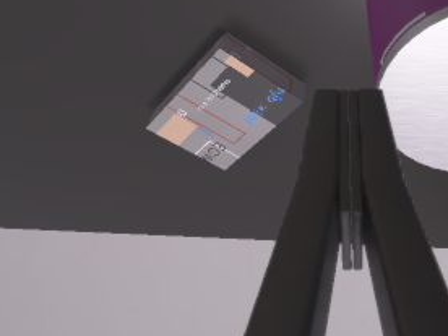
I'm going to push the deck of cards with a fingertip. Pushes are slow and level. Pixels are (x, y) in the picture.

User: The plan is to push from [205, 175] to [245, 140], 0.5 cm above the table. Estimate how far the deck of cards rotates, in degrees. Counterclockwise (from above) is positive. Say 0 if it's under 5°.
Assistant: 22
